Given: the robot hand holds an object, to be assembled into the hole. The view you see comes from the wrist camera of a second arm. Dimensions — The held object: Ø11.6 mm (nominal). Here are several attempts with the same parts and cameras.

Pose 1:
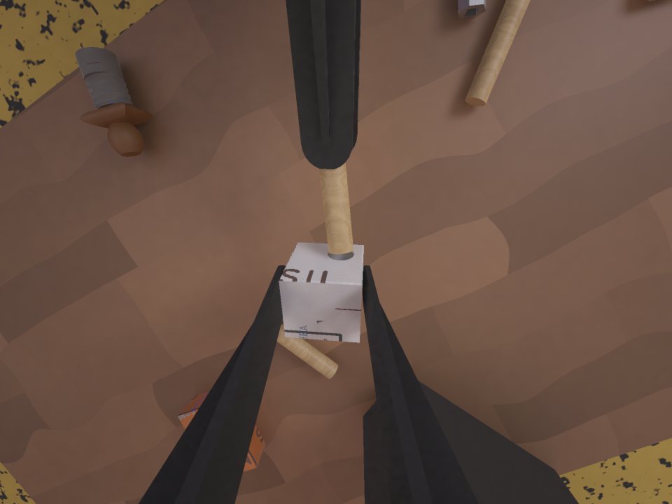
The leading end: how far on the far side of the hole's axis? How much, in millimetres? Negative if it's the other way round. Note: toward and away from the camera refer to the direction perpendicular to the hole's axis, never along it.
-1.5

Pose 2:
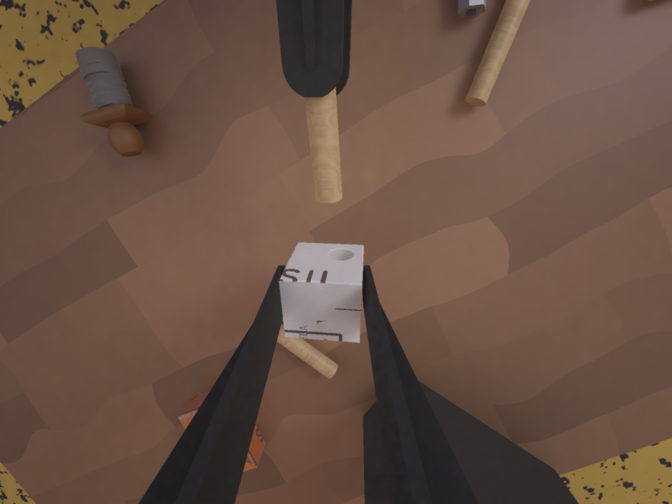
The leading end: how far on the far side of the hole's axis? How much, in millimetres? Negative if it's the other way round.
0.8

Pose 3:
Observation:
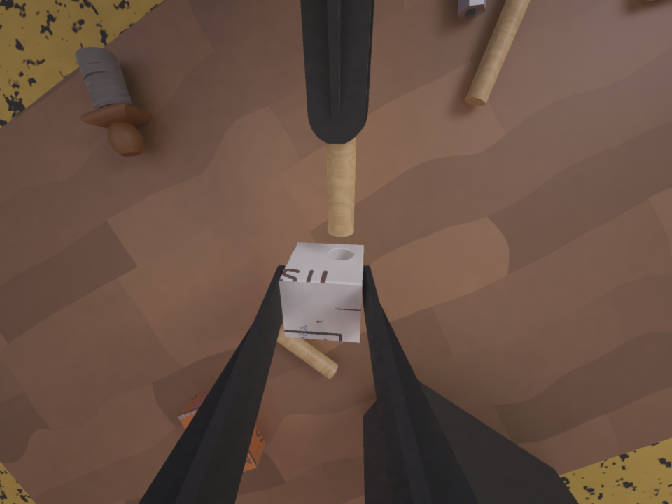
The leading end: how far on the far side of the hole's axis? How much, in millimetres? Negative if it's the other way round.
0.0

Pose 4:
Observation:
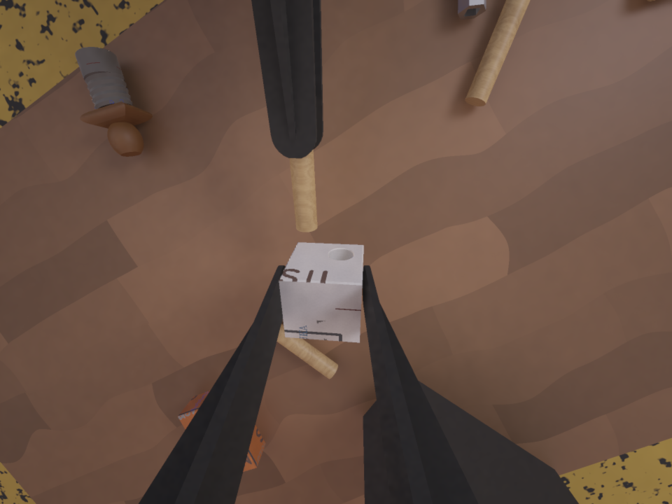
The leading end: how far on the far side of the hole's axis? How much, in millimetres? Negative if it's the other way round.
26.2

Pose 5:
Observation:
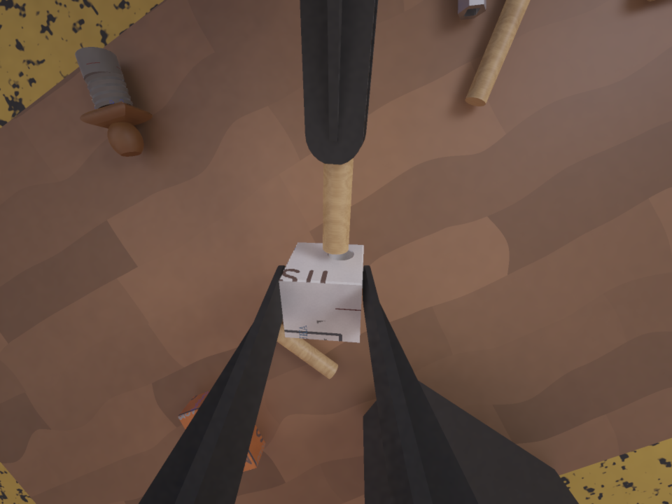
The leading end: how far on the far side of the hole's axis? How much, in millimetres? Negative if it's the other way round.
-4.5

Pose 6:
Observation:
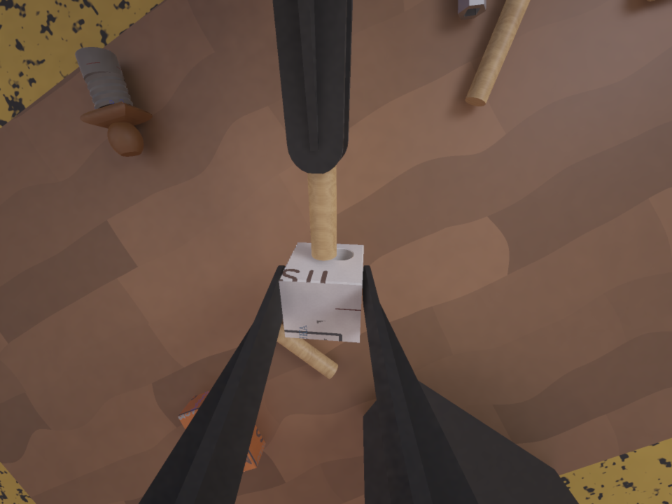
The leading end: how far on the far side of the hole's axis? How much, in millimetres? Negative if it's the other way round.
-3.3

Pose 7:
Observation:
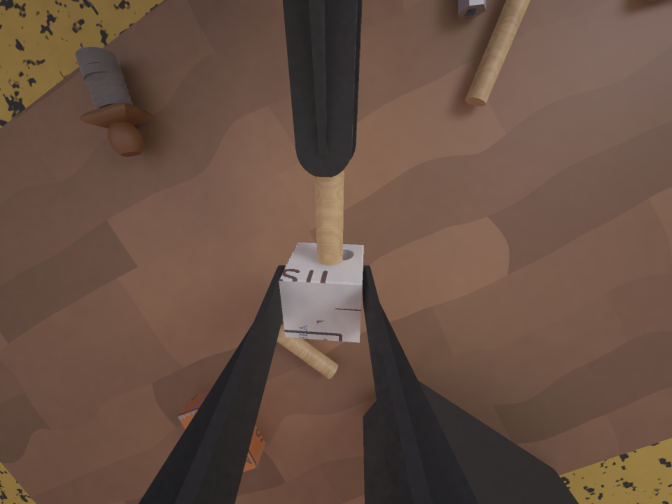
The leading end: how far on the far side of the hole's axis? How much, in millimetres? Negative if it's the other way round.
-6.5
